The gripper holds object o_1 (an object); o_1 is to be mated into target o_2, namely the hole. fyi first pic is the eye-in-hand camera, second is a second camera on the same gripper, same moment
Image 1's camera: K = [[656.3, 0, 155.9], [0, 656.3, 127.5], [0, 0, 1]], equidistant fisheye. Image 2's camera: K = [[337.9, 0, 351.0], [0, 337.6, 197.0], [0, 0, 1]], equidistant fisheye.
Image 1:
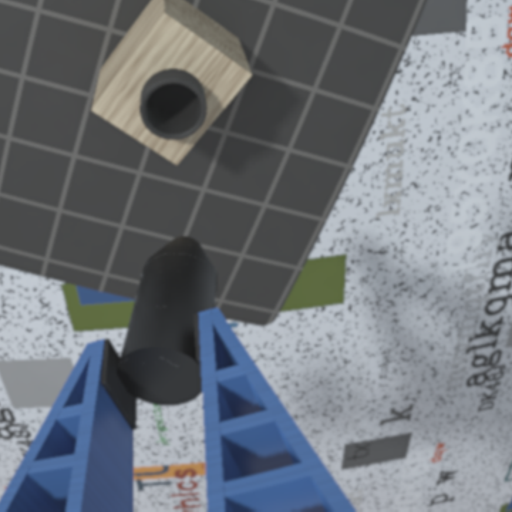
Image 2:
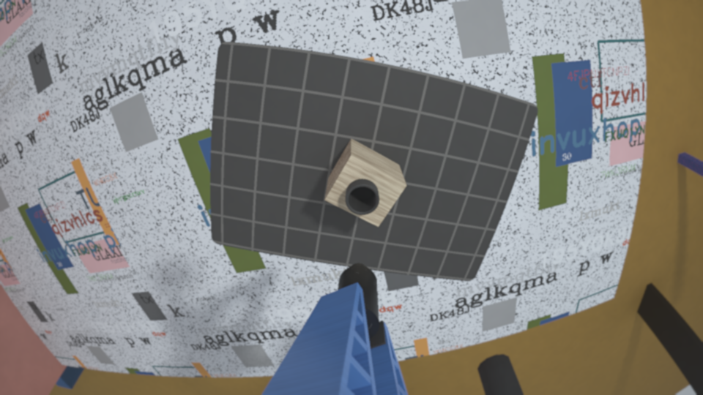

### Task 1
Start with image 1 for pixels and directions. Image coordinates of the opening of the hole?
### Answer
(173, 110)
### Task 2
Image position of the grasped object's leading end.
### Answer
(185, 250)
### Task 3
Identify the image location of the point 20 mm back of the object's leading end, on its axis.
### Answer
(176, 296)
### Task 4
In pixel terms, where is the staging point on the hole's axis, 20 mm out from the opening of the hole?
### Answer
(174, 132)
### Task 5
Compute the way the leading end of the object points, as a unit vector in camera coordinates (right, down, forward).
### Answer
[0.15, -0.44, 0.88]
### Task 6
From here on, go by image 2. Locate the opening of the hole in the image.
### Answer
(362, 200)
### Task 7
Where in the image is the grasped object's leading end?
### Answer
(358, 270)
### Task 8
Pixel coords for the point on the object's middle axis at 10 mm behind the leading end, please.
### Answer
(358, 280)
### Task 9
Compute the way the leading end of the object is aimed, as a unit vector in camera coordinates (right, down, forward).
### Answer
[0.04, -0.30, 0.95]
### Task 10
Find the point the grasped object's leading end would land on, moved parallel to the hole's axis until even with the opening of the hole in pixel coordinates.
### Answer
(356, 202)
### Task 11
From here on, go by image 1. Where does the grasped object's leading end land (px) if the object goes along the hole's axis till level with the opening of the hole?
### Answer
(176, 121)
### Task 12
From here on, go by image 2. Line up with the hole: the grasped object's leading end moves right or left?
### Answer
right
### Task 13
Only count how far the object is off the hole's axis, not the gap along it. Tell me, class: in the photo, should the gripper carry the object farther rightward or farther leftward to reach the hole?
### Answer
It should carry it farther rightward.
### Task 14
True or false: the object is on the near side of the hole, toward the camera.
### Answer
False
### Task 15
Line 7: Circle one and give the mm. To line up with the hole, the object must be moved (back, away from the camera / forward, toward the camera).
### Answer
Forward, toward the camera, 1.7 mm
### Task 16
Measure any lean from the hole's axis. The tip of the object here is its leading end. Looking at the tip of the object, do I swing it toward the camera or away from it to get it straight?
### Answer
Toward
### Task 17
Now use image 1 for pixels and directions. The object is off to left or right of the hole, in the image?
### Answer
Right
